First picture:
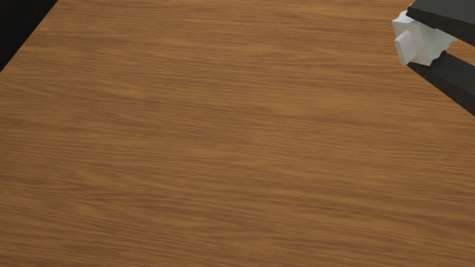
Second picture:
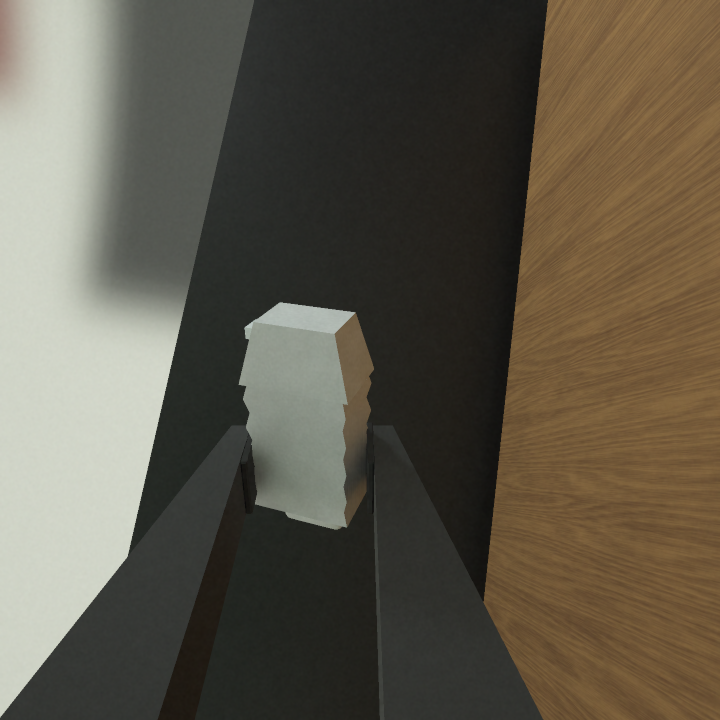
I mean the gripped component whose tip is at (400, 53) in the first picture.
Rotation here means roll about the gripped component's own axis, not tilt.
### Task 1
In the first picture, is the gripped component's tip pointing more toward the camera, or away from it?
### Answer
Toward

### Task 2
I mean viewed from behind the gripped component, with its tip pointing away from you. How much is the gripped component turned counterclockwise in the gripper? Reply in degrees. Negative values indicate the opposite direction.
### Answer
-19.8

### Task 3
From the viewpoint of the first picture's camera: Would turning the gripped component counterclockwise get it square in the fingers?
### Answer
No
